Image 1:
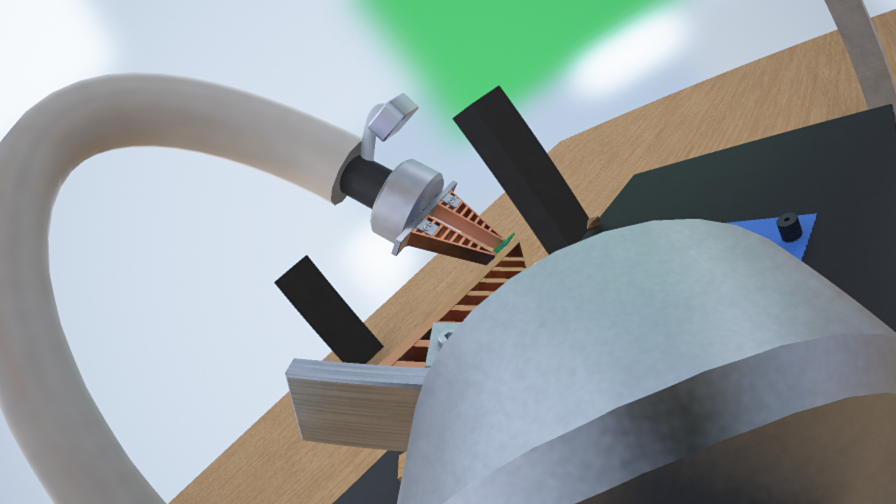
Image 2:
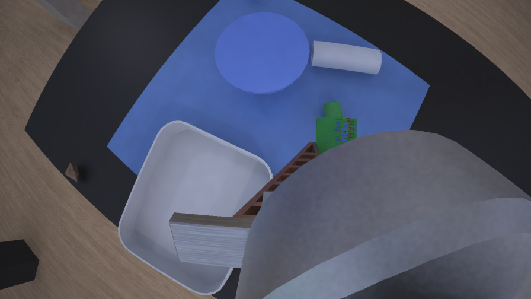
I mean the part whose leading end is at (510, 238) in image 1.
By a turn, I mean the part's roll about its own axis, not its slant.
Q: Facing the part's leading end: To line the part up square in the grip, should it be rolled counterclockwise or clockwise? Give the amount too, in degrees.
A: counterclockwise, 4°
